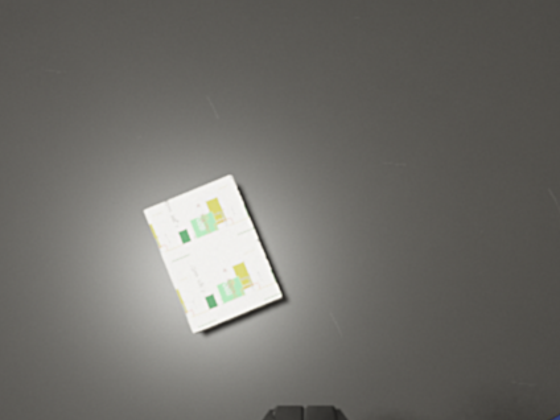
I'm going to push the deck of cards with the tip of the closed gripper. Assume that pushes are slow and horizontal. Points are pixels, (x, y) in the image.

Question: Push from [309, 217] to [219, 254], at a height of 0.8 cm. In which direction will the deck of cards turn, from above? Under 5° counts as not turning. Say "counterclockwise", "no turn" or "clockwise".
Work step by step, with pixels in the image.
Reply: In the image, it goes mostly left.
The center of mass is at [215, 255].
The push's line passes through the center of mass.
Pushing left, through the center of mass, slides it with almost no turn.
Answer: no turn
